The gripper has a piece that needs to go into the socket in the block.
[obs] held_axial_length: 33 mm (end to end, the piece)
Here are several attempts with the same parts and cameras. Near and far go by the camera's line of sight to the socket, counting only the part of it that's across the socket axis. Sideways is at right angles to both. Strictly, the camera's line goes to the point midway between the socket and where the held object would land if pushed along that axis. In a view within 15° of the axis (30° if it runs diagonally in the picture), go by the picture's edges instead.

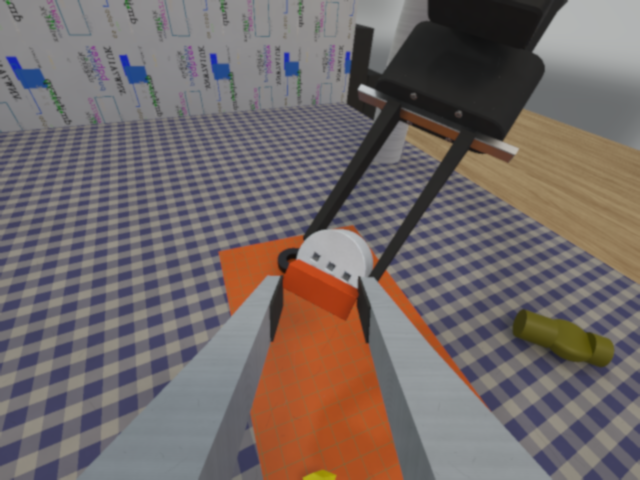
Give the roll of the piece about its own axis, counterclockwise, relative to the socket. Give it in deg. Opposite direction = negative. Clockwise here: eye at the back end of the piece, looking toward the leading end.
4.1
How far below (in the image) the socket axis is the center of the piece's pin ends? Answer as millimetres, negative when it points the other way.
5.9
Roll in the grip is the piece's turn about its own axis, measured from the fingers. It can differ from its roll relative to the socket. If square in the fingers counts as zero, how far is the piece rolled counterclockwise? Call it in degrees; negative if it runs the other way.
-23.3
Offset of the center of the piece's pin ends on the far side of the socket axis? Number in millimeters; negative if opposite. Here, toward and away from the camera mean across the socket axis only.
-3.0
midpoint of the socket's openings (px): [330, 267]

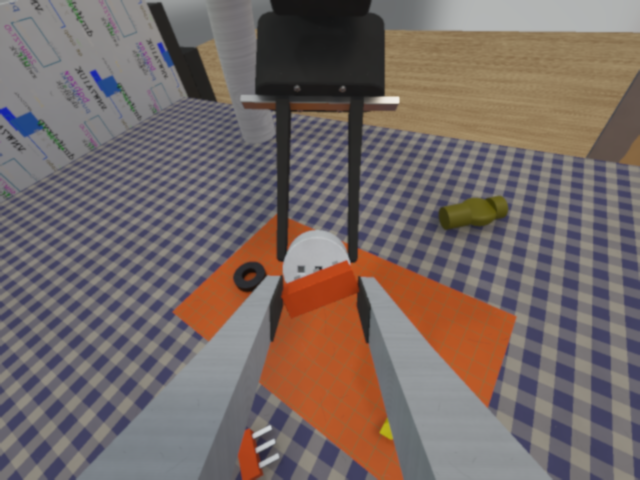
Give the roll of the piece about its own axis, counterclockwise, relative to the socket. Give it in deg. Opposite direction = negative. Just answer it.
21.8
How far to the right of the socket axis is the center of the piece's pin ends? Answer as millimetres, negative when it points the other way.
-1.0
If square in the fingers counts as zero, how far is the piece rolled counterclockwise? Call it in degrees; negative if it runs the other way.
21.8
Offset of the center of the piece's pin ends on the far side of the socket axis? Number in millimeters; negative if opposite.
-9.4
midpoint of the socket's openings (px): [318, 270]

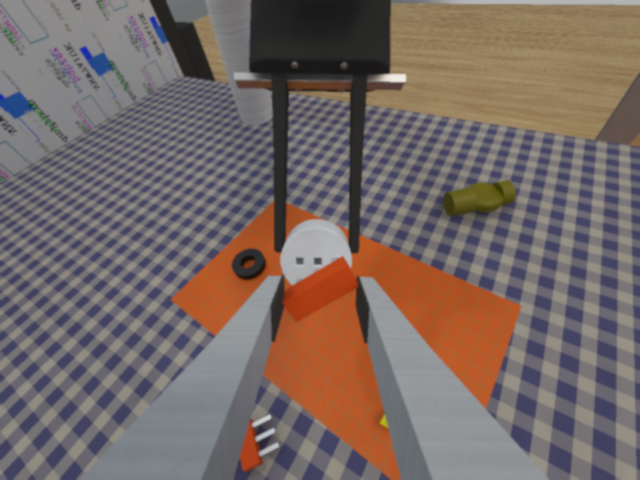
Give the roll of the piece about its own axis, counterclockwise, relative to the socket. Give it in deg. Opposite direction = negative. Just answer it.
31.2
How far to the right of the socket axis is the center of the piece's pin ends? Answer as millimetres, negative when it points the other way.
0.0
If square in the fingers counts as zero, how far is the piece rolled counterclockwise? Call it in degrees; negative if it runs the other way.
31.3
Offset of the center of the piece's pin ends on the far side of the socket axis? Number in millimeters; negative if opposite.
-2.0
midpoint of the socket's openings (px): [317, 262]

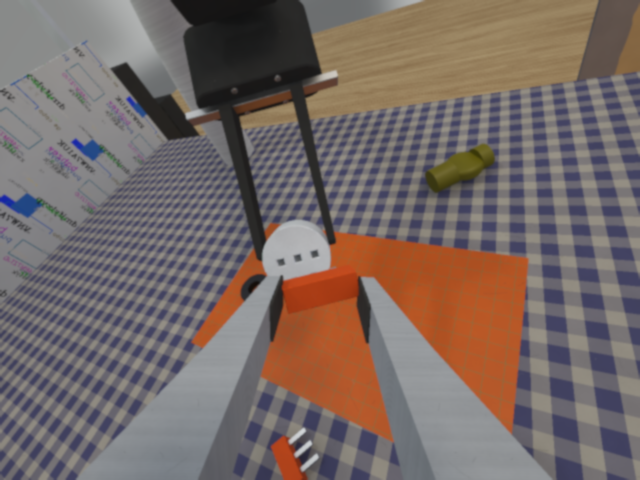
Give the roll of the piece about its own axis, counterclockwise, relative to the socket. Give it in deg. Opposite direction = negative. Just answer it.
-3.0
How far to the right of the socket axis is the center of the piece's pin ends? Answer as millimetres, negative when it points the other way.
11.9
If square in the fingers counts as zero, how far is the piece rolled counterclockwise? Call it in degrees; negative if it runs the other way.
12.7
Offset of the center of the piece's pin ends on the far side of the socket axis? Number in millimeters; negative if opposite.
0.0
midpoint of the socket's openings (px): [297, 258]

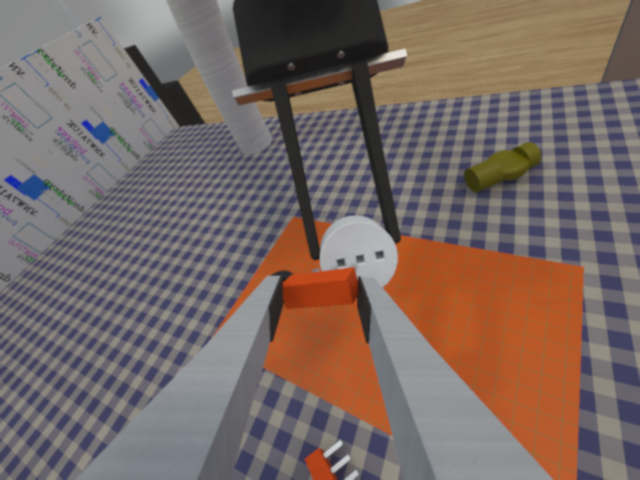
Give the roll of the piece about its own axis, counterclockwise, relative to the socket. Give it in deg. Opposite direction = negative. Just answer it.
3.3
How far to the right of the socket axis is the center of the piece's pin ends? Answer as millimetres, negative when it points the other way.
-16.1
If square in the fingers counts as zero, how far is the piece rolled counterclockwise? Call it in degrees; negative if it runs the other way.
17.2
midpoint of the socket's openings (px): [360, 259]
